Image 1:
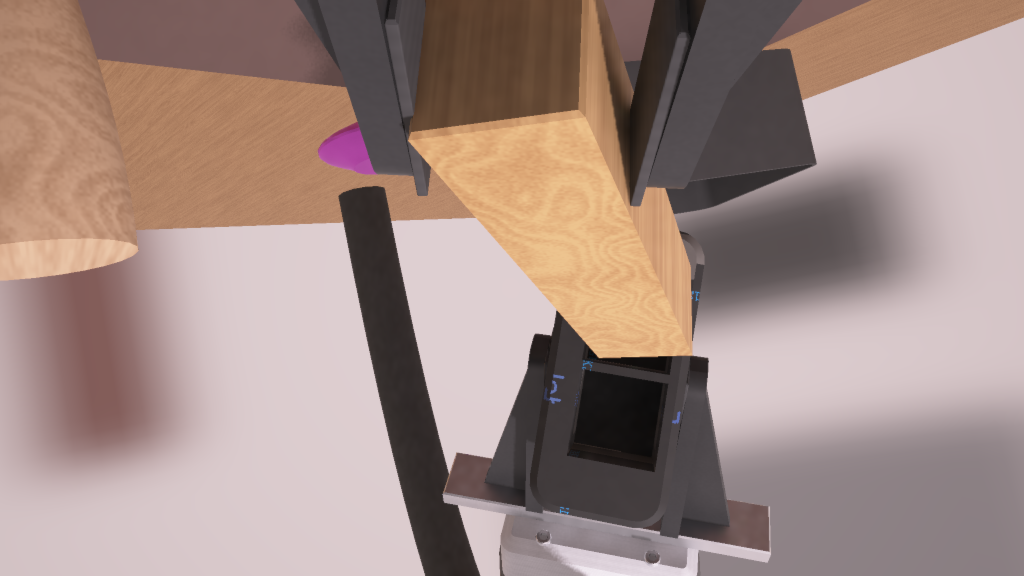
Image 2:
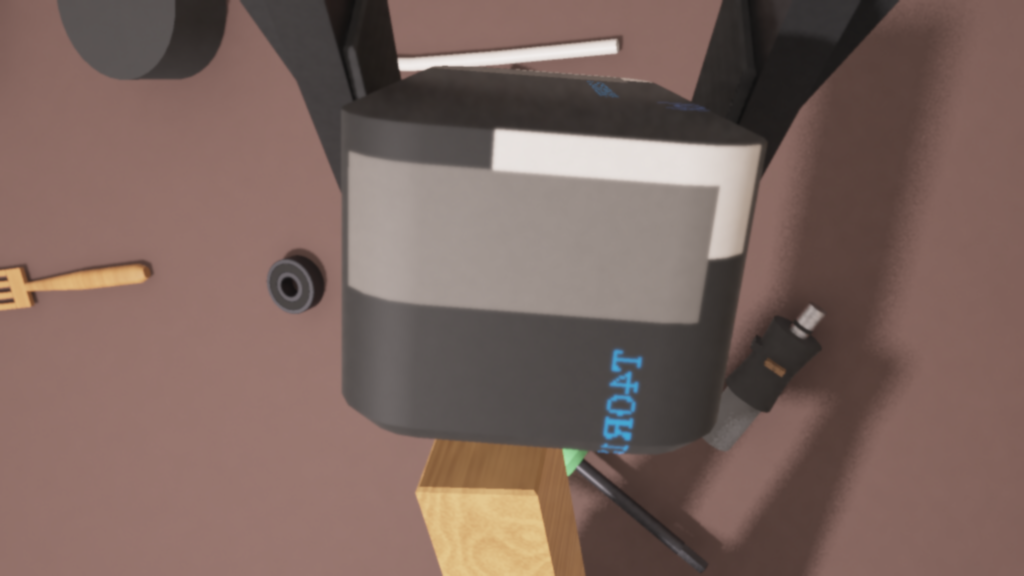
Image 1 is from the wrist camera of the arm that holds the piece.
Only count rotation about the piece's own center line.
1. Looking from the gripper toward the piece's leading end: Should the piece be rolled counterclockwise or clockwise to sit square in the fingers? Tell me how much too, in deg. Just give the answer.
0°
